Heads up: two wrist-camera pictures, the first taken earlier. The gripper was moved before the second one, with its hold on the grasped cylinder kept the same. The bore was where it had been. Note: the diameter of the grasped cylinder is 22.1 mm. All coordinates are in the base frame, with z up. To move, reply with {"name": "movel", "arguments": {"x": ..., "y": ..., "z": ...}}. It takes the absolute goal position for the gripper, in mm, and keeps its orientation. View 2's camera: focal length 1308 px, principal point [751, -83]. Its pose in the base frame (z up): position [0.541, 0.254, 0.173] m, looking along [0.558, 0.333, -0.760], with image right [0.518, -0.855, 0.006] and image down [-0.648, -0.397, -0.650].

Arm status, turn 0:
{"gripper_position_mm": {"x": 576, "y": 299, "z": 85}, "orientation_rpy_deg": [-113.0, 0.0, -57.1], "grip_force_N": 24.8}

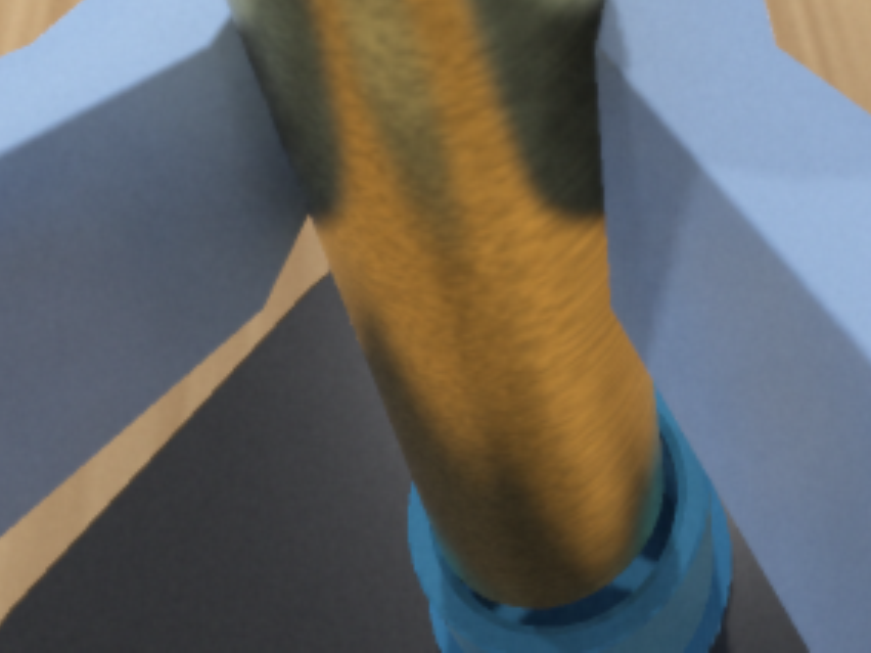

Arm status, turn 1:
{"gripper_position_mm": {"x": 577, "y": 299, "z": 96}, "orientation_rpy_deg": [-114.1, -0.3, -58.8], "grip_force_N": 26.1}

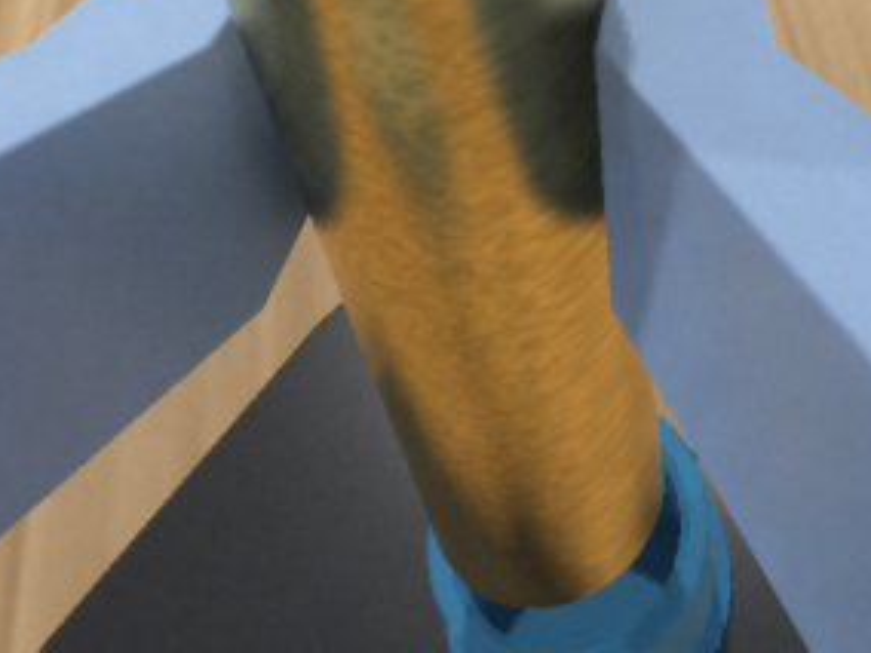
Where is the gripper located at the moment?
{"x": 577, "y": 299, "z": 96}
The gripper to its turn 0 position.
{"name": "movel", "arguments": {"x": 576, "y": 299, "z": 85}}
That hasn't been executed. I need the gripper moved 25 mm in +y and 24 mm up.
{"name": "movel", "arguments": {"x": 577, "y": 324, "z": 120}}
